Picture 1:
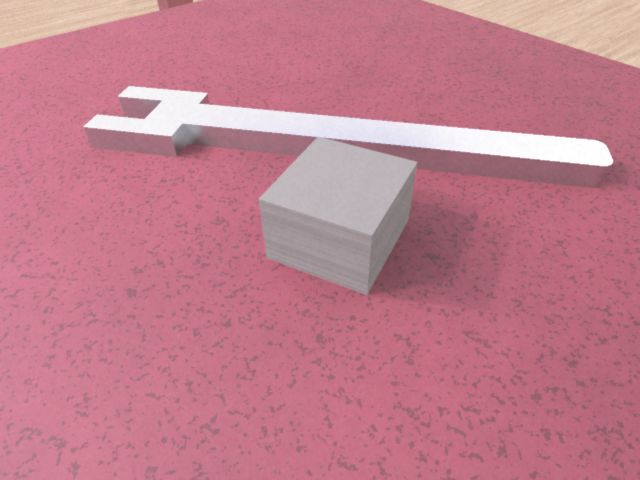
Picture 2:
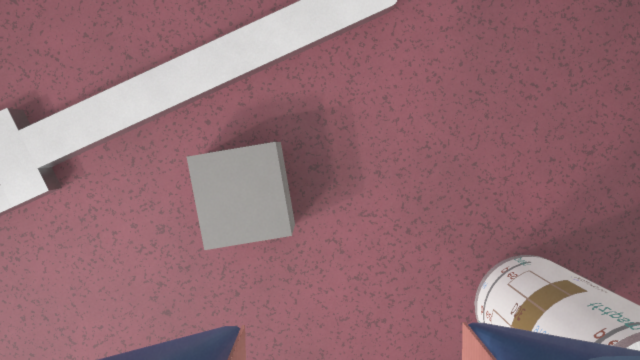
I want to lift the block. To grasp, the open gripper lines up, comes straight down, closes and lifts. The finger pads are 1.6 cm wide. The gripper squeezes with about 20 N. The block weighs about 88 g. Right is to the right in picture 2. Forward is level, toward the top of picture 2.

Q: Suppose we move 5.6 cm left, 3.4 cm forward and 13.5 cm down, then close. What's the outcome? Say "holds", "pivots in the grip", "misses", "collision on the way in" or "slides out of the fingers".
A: holds

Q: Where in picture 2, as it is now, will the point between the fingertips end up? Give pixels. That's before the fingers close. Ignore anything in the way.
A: [243, 192]
